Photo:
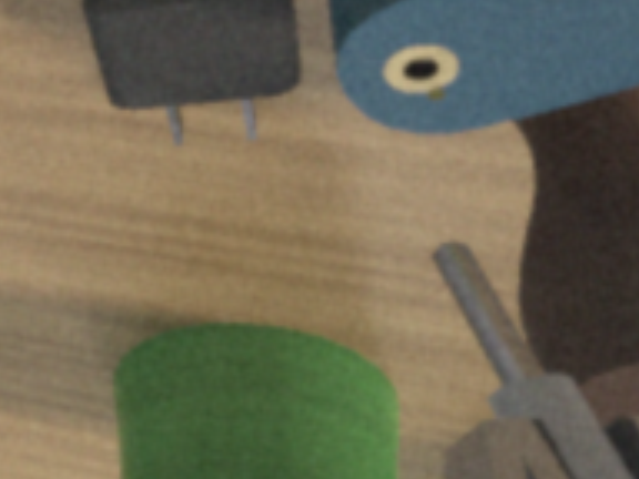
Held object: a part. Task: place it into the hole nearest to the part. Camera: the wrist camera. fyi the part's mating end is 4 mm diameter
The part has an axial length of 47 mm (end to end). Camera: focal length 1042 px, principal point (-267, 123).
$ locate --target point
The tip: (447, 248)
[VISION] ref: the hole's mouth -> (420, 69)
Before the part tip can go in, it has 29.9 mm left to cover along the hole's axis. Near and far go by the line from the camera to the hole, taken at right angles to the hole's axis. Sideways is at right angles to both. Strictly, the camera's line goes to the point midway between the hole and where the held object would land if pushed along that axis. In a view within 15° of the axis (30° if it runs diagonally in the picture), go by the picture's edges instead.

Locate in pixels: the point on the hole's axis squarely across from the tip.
(455, 242)

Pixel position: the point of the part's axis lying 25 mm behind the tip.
(566, 456)

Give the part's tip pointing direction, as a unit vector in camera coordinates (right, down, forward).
[-0.03, -0.76, 0.65]

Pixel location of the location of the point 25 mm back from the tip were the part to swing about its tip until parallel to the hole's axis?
(485, 441)

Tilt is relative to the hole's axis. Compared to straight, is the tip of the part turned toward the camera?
Yes

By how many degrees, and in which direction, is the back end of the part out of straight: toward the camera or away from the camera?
12°, away from the camera

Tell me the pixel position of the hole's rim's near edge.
(418, 57)

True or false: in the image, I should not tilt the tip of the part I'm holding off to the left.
True

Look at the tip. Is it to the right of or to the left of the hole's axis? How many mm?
Left, 0.8 mm

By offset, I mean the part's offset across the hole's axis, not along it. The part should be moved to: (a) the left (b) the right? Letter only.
b

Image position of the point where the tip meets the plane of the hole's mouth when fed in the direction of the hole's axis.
(414, 75)
